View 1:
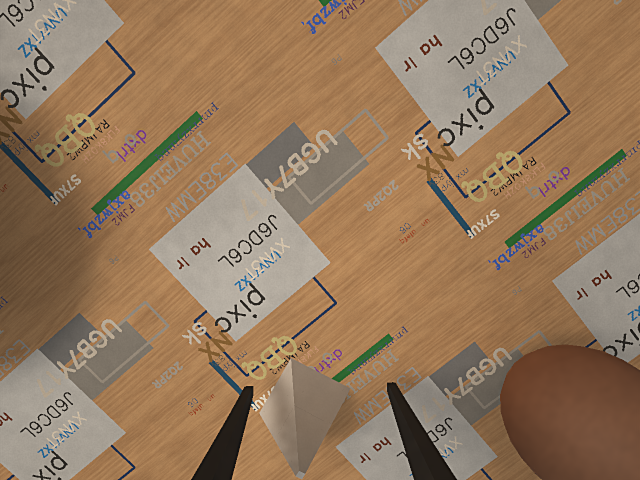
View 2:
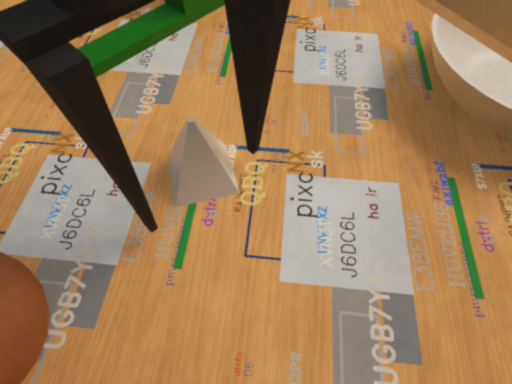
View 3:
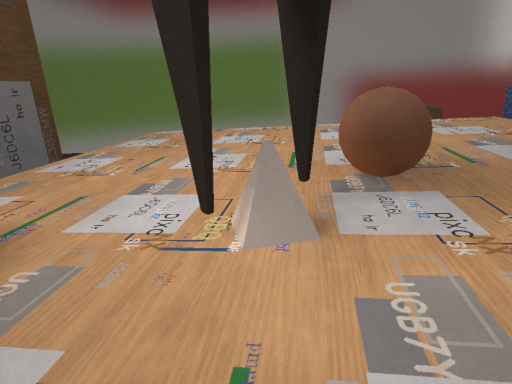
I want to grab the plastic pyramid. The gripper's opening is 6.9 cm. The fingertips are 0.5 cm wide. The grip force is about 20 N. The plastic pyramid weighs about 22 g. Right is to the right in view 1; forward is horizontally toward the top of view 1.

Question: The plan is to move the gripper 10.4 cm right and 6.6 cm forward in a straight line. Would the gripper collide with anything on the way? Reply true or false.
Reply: false
